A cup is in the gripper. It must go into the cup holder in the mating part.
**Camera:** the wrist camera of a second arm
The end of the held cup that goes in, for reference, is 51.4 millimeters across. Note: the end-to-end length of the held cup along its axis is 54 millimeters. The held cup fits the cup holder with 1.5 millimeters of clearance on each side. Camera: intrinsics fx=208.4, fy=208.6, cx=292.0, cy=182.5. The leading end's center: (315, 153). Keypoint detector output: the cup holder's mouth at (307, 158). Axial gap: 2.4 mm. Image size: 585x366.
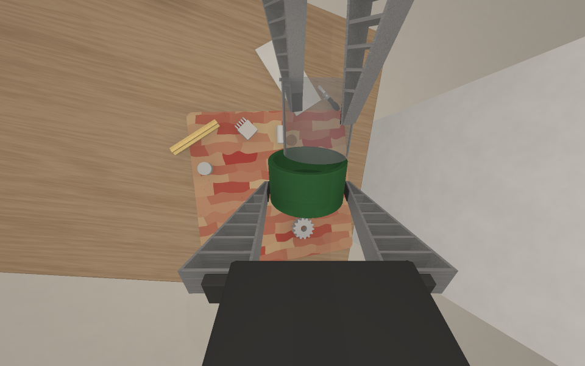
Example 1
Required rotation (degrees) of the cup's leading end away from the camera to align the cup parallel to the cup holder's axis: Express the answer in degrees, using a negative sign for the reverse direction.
2

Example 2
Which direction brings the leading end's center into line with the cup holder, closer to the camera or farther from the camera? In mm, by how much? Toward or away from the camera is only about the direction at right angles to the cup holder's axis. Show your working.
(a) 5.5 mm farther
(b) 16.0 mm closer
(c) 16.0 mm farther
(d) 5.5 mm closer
Leading end at (315, 153), cup holder at (307, 158)
Gap along the axis ≈ 2.4 mm
Pushed straight in, it lands at (315, 156)
Its miss has a component of 2.4 px farther from the camera
Scale that way ≈ 0.44 px/mm
Offset = 2.4 / 0.44 = 5.5 mm
Answer: d

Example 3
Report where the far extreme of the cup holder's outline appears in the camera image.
(308, 147)

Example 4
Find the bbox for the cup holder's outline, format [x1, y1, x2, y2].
[273, 147, 342, 172]

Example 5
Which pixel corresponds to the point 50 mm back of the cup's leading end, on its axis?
(319, 84)

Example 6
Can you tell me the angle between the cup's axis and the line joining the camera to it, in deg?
73 deg

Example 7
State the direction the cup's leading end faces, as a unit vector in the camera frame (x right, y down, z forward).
[-0.01, 0.90, 0.43]

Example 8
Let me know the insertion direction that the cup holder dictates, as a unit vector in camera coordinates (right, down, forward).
[0.00, 0.89, 0.46]

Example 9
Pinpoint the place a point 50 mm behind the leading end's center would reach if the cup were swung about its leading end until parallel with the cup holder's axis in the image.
(318, 84)

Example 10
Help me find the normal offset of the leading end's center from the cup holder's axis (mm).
8.3 mm
